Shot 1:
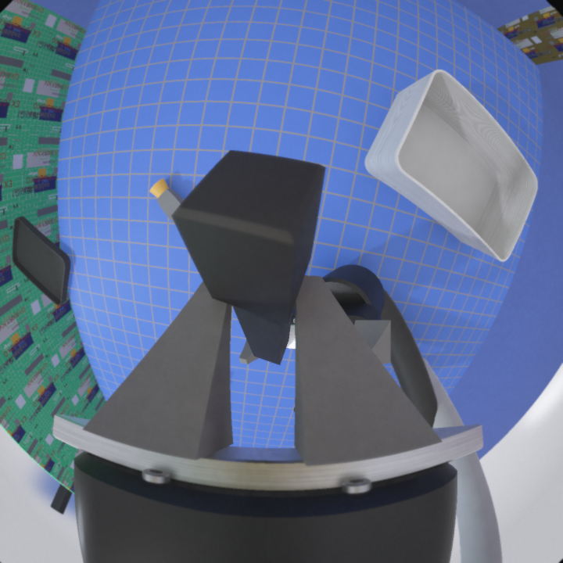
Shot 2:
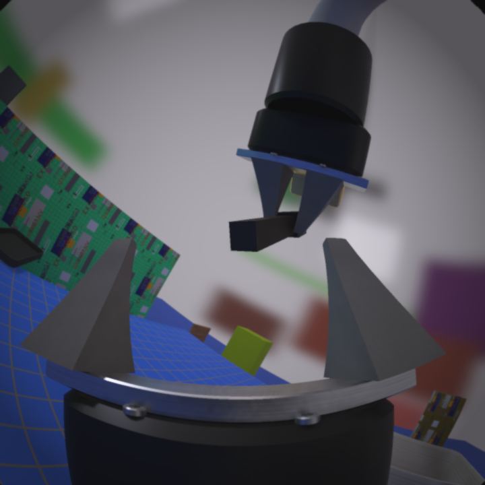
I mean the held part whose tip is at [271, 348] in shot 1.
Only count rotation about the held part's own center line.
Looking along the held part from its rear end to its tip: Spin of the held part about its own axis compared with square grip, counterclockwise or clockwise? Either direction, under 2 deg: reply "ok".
Clockwise
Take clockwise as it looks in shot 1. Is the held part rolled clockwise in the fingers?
Yes
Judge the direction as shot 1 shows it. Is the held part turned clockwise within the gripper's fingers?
Yes
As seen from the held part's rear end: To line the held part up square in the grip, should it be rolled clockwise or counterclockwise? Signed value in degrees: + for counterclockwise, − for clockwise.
19
